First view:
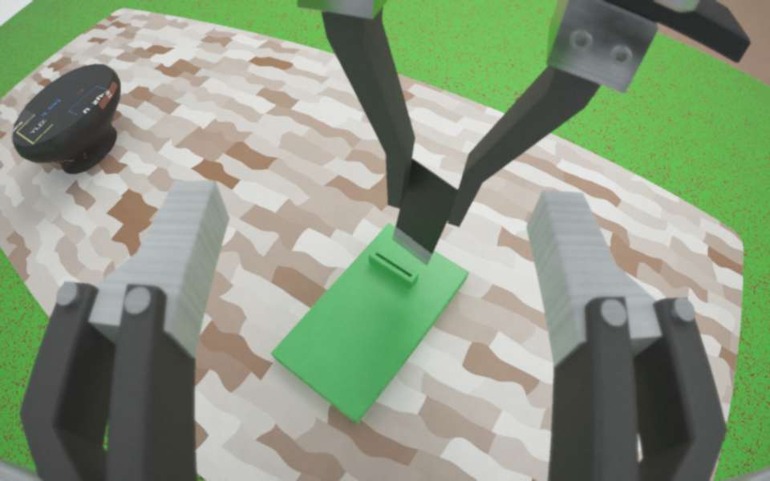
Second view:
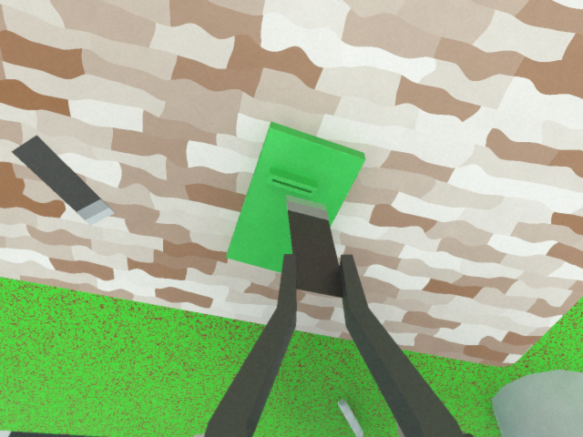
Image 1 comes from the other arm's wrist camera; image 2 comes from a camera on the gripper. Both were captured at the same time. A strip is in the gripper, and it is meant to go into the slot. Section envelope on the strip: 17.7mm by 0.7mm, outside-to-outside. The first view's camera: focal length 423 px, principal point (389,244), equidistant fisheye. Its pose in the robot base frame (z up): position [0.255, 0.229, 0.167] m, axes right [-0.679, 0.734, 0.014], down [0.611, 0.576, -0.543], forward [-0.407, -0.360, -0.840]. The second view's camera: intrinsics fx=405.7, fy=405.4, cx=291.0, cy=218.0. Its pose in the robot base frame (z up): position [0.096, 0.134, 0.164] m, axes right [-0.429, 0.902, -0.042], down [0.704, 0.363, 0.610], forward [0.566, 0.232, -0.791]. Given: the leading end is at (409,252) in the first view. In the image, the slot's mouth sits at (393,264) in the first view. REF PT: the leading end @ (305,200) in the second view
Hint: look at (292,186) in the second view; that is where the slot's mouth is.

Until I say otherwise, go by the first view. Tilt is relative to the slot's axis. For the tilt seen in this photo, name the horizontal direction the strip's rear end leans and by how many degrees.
Right, 6°
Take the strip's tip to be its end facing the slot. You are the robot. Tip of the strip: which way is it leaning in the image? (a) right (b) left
b
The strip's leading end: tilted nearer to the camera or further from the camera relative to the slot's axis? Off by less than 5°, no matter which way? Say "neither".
neither
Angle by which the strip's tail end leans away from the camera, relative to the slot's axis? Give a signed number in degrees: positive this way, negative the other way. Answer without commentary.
-4
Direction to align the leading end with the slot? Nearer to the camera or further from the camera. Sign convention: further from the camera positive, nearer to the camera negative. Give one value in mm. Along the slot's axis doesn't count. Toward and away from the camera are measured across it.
1
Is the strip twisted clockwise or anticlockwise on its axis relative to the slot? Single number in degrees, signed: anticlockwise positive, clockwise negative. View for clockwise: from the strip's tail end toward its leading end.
-2
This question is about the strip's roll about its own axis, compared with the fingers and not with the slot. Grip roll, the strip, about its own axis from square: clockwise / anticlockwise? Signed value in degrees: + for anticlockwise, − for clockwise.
-20
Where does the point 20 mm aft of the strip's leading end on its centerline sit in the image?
(418,226)
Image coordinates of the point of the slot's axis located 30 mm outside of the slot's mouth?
(395,222)
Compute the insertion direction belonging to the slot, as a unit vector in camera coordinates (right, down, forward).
[-0.01, 0.54, 0.84]
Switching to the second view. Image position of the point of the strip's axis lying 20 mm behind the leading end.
(311,232)
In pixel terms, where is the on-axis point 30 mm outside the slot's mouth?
(288,229)
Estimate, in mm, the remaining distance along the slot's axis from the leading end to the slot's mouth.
12 mm
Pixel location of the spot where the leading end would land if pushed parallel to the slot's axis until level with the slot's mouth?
(306,185)
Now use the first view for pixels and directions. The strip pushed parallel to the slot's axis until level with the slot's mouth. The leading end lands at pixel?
(408,266)
